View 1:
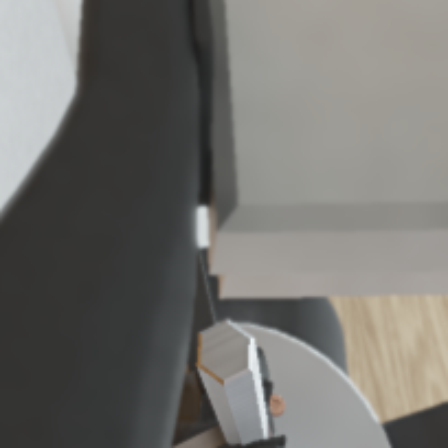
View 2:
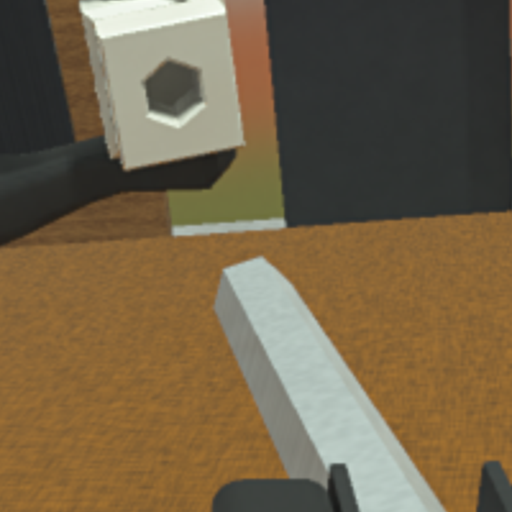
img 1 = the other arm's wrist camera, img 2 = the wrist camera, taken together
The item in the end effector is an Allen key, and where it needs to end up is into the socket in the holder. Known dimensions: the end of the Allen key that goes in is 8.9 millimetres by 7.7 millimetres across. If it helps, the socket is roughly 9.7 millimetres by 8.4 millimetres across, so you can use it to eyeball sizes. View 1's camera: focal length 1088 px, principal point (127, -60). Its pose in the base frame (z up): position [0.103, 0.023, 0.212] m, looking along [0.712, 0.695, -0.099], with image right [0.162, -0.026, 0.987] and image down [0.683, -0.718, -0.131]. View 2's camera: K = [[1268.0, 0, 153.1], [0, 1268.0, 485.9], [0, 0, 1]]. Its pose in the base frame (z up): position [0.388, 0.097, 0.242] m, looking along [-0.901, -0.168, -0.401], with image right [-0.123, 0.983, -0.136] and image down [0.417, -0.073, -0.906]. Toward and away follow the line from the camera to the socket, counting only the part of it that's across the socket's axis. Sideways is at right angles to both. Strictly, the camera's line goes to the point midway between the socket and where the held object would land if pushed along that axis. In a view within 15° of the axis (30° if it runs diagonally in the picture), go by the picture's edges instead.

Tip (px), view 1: (225, 351)
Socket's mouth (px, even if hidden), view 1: (336, 181)
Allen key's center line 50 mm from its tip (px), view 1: (241, 409)
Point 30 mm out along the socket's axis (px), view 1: (296, 276)
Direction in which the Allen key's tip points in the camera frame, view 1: [-0.13, -0.52, -0.84]
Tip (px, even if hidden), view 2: (251, 294)
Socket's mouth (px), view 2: (173, 93)
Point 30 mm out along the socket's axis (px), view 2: (199, 148)
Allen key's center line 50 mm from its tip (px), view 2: (353, 477)
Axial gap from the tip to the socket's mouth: 67.5 mm
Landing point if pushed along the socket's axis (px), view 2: (178, 128)
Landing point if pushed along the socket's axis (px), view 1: (271, 184)

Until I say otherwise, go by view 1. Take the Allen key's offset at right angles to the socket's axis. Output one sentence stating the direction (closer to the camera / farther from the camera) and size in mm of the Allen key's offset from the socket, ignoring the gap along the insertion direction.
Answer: The Allen key is 2.4 mm closer to the camera.

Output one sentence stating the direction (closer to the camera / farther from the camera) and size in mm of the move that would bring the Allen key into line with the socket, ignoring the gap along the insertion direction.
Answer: Move it 2.4 mm farther from the camera.

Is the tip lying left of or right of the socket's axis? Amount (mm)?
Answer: Left, 5.0 mm

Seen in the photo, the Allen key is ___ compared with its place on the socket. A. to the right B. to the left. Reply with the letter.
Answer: B

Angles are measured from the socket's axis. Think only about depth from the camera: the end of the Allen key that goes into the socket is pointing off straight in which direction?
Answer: Toward the camera

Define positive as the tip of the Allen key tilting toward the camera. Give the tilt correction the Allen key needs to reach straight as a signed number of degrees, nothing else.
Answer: -3

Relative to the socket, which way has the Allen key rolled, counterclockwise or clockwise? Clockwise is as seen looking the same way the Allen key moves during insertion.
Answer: Clockwise

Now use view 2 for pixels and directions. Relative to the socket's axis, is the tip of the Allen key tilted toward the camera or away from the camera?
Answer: Away

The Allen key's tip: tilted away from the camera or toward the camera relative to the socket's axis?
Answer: Away
